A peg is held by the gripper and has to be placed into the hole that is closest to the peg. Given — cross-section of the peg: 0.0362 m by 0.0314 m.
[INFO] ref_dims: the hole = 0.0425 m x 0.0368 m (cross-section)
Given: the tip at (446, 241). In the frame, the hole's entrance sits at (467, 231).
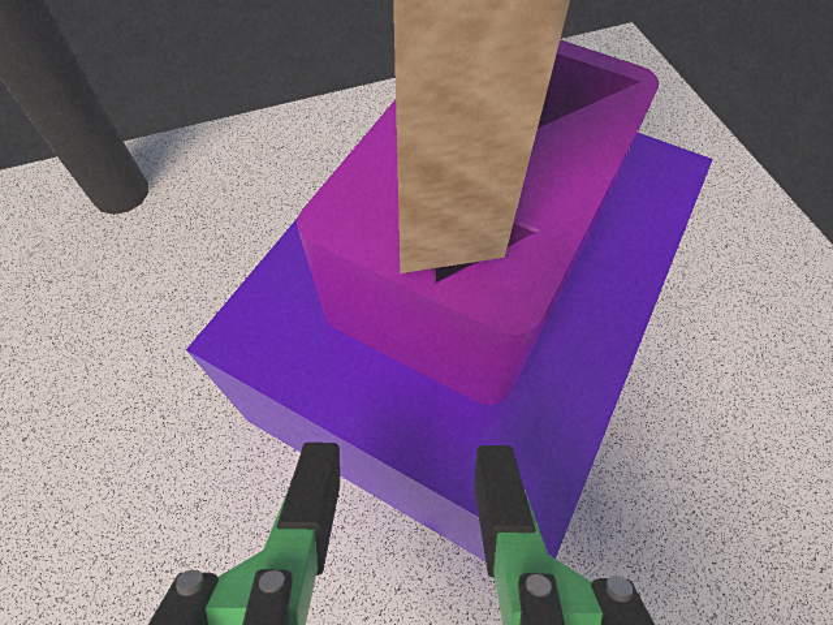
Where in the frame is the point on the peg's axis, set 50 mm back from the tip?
(457, 125)

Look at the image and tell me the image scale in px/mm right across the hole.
2.8

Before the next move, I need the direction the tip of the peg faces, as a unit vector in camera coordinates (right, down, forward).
[-0.01, 0.51, 0.86]

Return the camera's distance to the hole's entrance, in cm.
20.0 cm

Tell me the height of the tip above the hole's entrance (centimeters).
0.48 cm

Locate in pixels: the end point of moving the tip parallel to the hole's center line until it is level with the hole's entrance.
(445, 249)

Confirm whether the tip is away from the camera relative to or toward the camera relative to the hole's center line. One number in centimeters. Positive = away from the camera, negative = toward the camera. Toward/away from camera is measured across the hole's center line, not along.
-0.90

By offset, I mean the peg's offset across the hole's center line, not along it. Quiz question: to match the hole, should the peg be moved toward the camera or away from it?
Away from it

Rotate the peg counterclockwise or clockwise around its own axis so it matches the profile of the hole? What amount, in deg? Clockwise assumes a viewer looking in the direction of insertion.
Counterclockwise, 20 degrees
